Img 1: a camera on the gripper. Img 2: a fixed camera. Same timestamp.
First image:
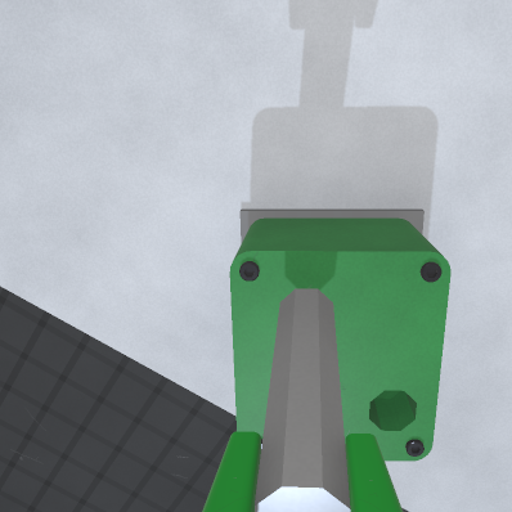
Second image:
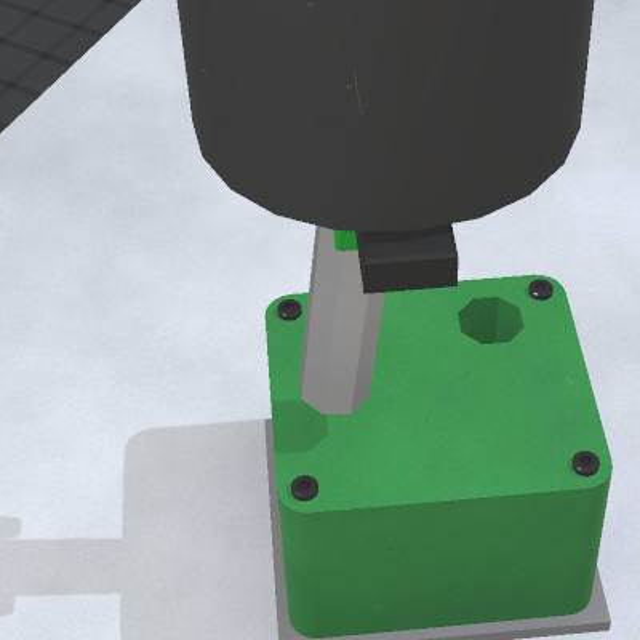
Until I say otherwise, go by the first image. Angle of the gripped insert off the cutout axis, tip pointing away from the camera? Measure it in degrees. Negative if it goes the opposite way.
-6
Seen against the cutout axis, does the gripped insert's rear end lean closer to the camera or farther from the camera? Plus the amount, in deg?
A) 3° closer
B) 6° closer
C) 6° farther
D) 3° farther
C
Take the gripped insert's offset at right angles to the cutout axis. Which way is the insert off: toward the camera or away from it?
Toward the camera, 40.6 mm.
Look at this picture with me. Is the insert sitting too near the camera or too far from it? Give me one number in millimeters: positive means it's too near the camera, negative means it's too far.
+40.6 mm
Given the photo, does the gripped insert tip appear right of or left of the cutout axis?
Left
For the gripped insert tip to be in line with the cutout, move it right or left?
Right
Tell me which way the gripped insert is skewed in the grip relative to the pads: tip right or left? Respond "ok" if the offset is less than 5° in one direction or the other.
ok
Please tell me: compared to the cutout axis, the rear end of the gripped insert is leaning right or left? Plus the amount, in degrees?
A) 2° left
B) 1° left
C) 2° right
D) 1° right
A
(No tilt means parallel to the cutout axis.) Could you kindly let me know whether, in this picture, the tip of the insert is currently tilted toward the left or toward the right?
The tip is tilted toward the right.
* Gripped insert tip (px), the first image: (306, 312)
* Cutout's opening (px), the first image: (392, 411)
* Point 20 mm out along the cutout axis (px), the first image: (405, 454)
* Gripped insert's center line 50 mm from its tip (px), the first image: (303, 460)
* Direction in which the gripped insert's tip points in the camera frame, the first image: [0.05, -0.43, 0.90]
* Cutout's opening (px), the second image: (490, 320)
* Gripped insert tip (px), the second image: (333, 388)
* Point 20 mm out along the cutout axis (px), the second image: (494, 254)
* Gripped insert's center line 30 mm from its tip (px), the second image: (348, 282)
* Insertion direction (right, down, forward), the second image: [0.02, 0.72, 0.70]
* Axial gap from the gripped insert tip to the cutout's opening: 11.8 mm
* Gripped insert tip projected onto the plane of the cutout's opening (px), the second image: (335, 426)
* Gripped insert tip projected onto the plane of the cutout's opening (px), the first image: (306, 296)
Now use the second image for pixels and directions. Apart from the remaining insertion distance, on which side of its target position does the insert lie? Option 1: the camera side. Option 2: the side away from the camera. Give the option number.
1
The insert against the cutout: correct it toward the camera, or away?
away
